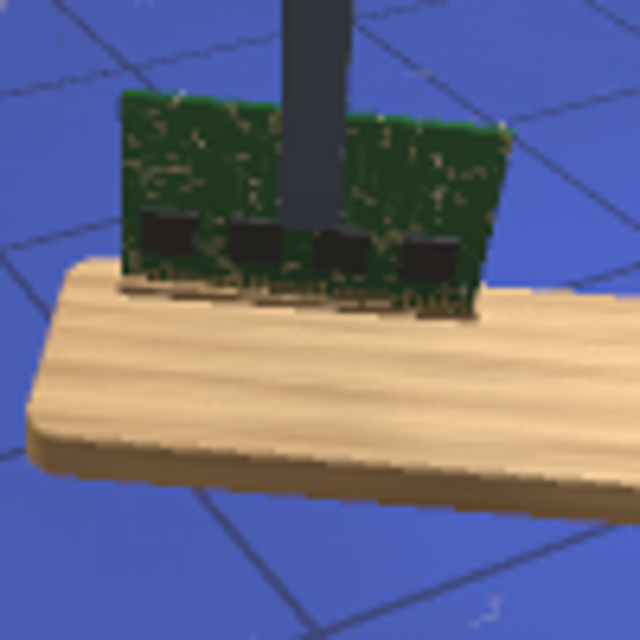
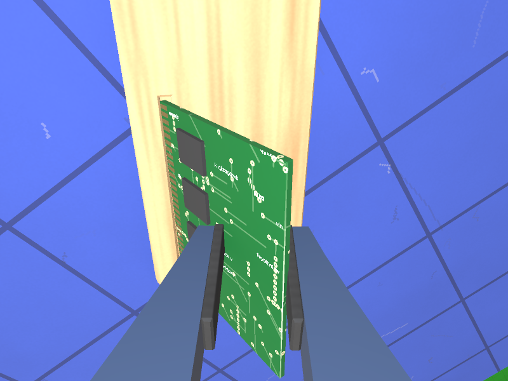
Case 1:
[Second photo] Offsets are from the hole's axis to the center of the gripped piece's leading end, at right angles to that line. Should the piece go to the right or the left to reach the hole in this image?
The right
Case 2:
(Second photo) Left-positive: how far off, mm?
0.7 mm
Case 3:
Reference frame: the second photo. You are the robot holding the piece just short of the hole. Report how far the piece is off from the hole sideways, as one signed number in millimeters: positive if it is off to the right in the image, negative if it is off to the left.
-0.7 mm
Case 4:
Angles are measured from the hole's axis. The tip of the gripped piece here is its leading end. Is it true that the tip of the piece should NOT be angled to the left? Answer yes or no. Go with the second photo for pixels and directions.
yes
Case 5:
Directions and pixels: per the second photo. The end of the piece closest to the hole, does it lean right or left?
It leans left.
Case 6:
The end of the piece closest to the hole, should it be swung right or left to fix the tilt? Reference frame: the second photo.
It should be swung right.
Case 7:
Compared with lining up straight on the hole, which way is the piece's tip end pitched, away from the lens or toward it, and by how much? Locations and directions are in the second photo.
Away from the lens, 2°
